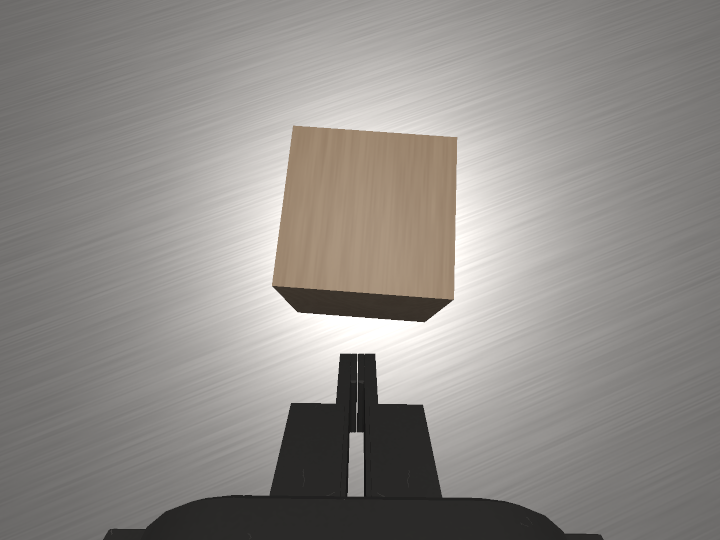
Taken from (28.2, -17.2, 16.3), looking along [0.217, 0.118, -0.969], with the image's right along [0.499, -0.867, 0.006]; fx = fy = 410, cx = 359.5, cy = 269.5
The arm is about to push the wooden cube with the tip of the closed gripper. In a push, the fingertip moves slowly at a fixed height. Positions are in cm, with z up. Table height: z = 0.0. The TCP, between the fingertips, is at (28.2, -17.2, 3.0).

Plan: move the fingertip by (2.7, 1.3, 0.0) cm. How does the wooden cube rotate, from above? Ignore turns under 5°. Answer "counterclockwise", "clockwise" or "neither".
neither
